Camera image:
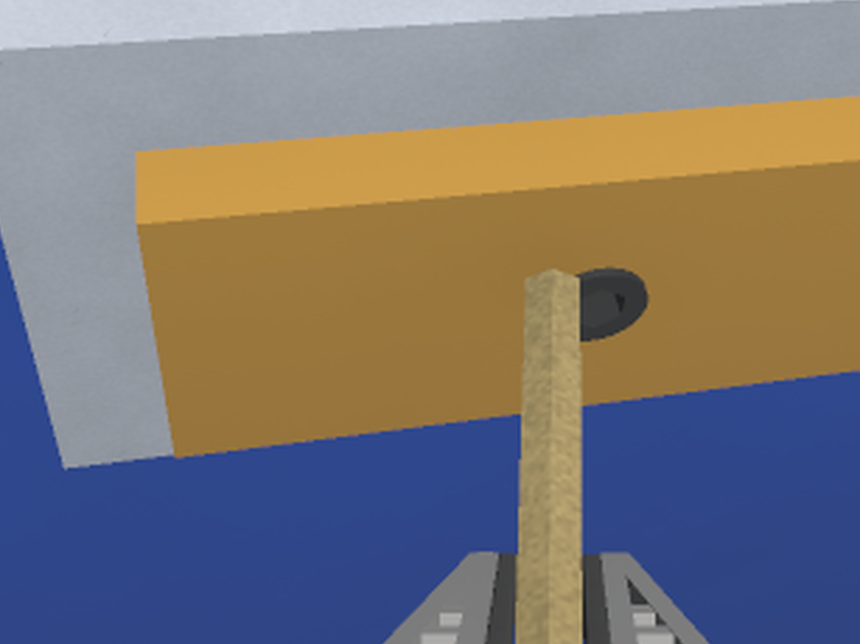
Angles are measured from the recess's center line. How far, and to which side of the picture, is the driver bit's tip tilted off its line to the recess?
12° to the right
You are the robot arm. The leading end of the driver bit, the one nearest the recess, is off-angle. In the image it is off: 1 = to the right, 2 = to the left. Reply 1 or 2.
1
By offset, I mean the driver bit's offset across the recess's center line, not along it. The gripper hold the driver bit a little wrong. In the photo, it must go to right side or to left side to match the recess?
Right side
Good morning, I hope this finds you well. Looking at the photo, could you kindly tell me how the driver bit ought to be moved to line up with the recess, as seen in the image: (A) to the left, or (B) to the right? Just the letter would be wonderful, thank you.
B
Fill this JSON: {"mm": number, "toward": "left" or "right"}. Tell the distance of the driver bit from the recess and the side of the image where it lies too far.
{"mm": 5, "toward": "left"}
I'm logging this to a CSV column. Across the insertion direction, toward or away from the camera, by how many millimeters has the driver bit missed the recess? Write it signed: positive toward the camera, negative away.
11
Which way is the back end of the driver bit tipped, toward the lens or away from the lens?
Toward the lens
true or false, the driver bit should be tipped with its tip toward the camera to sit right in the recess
true
